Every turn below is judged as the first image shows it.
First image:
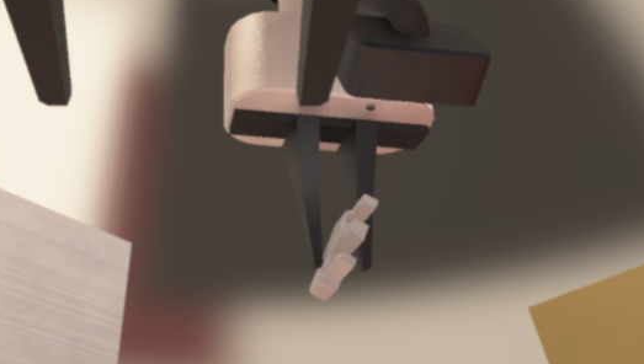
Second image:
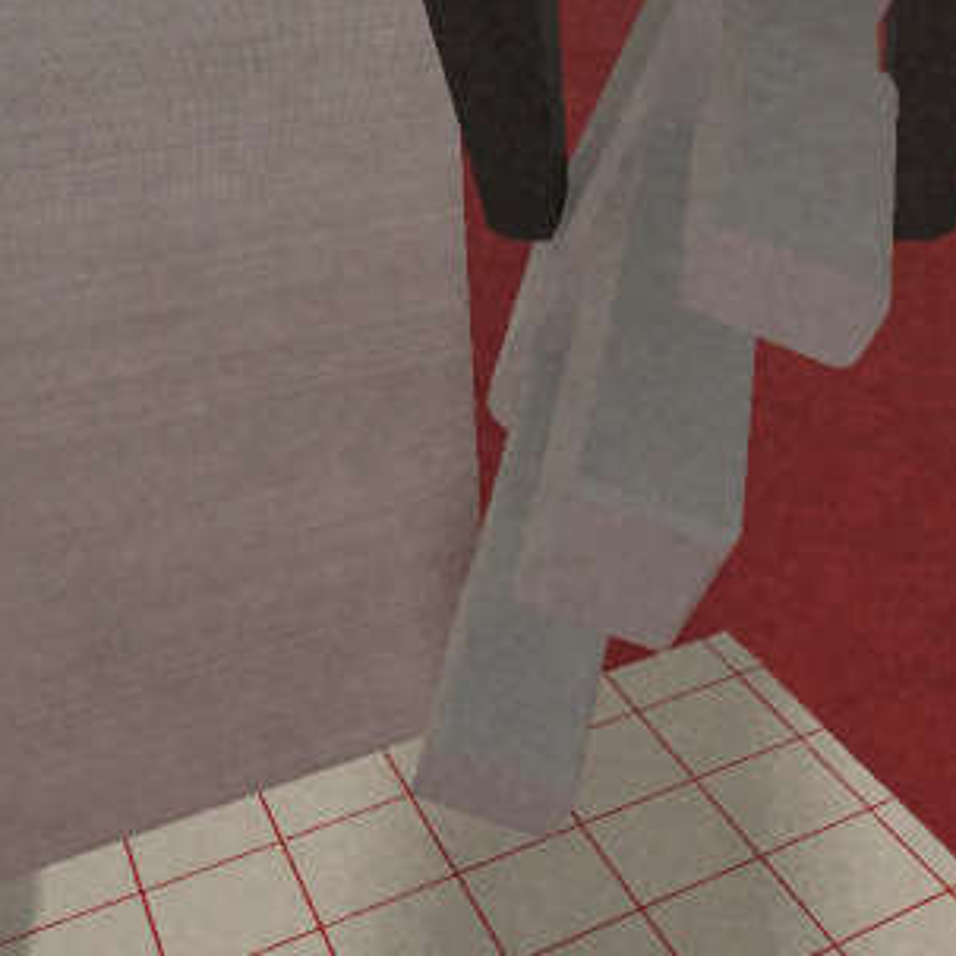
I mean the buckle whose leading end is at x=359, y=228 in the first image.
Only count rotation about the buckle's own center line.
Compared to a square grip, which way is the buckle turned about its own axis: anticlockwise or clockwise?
Clockwise
